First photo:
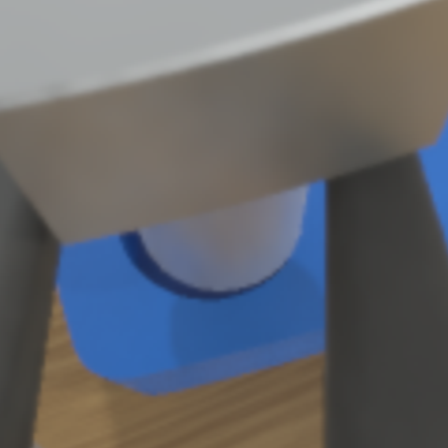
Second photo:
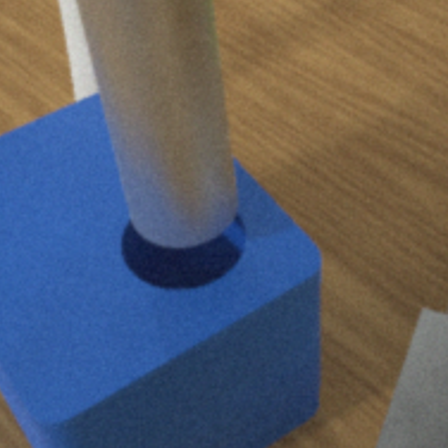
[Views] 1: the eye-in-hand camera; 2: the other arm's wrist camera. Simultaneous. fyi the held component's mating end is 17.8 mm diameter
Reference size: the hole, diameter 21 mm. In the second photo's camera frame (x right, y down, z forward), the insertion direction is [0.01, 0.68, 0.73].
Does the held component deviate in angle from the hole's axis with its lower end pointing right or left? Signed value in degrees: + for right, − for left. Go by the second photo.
+1
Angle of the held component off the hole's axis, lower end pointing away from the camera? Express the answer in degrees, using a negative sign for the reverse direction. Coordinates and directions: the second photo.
-1
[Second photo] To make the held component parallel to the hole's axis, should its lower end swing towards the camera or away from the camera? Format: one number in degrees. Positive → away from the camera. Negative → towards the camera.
+1
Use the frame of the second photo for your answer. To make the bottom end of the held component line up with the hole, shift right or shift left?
Left
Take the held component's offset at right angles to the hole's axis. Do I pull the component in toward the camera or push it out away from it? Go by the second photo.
Pull it in toward the camera, 1.7 mm.
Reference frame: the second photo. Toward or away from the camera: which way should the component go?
Toward the camera
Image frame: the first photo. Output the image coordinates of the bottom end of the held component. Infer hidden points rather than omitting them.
(220, 220)
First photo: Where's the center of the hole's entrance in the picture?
(208, 216)
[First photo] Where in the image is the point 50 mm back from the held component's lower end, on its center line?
(207, 109)
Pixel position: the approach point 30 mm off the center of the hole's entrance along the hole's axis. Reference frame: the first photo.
(192, 167)
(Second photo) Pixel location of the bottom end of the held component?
(185, 213)
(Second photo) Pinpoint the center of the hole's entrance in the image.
(183, 239)
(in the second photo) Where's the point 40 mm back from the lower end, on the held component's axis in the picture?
(149, 18)
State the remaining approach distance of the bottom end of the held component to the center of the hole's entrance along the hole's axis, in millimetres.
4.4 mm
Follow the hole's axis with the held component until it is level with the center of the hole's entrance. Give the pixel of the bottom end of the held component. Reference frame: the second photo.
(188, 230)
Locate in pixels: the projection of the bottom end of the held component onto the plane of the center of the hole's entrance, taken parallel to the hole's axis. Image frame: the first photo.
(222, 226)
